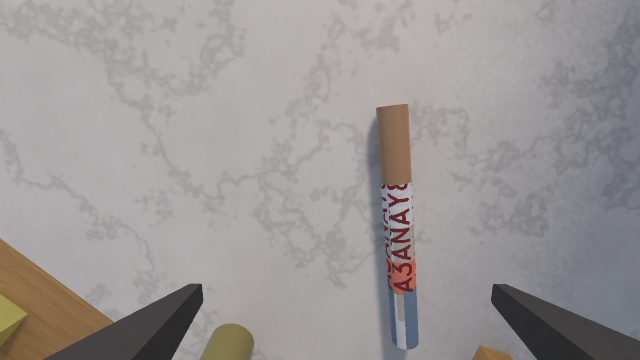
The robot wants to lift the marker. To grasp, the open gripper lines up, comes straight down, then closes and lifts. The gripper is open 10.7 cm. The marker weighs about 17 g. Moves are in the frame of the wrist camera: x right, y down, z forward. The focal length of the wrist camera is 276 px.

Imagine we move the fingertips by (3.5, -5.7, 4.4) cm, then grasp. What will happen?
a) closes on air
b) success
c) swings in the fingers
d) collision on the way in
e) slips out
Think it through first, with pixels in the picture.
Open fingertips: (304, 151) and (506, 151)
Their height above the table: 0.8 cm
Way in: clear.
The fingers overlap it by 0.8 cm from their tips.
Width at the pads: 1.5 cm
Once gripped, the pads press on it about 5° from head-on.
Weight: about 17 g
Center of mass: (398, 232), 4.6 cm horizontally from the middle of where it's gripped
The pads can hold that.
Answer: b

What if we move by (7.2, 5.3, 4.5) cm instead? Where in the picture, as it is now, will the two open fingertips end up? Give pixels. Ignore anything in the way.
(374, 357) and (574, 358)

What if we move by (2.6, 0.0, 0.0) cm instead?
(272, 291) and (561, 292)

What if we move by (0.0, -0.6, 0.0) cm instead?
(202, 275) and (491, 276)

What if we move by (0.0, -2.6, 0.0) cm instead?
(202, 222) and (491, 222)

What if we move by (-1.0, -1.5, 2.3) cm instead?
(202, 238) and (439, 238)

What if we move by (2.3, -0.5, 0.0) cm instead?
(265, 277) and (556, 278)

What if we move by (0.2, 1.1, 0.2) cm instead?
(208, 318) and (493, 319)
